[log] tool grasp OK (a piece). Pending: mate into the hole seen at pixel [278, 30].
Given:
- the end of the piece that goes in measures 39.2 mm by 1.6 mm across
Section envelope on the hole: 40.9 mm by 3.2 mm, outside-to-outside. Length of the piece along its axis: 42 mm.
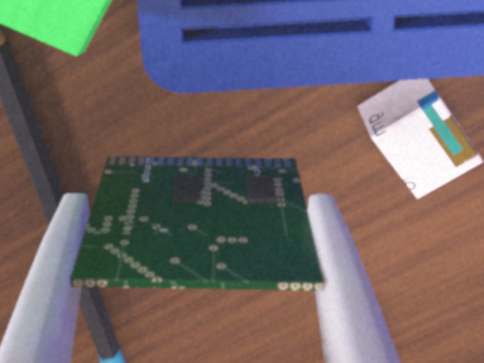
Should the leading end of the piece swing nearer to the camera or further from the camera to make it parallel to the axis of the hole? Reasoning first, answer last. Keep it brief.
Leading end at (201, 160)
30 mm back along its center line: (198, 240)
If it were straight, that would be at (209, 264)
The difference has a component of 23.5 px nearer to the camera
At about 4.45 px/mm, that's 23.5 / 4.45 = 5.3 mm
Its rear end leans asin(5.3 / 30) = 10° that way, so its leading end points further from the camera
Final answer: Nearer

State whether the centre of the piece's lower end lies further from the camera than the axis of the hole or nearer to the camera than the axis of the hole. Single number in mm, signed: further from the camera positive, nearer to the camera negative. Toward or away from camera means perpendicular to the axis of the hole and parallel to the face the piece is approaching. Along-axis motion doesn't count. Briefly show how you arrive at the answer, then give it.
Leading end at (201, 160), hole at (278, 30)
Gap along the axis ≈ 15.4 mm
Pushed straight in, it lands at (198, 119)
Its miss has a component of 74.1 px further from the camera
Scale that way ≈ 3.9 px/mm
Offset = 74.1 / 3.9 = 19.0 mm
Final answer: 19.0

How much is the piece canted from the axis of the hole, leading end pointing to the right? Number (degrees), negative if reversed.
2

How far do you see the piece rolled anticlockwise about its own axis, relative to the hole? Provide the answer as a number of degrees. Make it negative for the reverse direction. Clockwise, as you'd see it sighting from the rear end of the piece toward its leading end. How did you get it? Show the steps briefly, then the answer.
Across its leading end, its midline runs from (108, 159) to (295, 161)
Matched to the hole, that would run from (108, 163) to (295, 157)
So it's rolled about 3° clockwise
Final answer: -3

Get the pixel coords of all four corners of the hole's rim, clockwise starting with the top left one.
(183, 29), (372, 18), (371, 31), (183, 42)

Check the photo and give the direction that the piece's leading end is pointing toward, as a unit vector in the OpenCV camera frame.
[0.02, -0.29, 0.96]

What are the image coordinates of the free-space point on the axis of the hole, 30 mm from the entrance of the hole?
(301, 104)

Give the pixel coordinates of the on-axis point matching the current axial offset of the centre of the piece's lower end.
(288, 65)
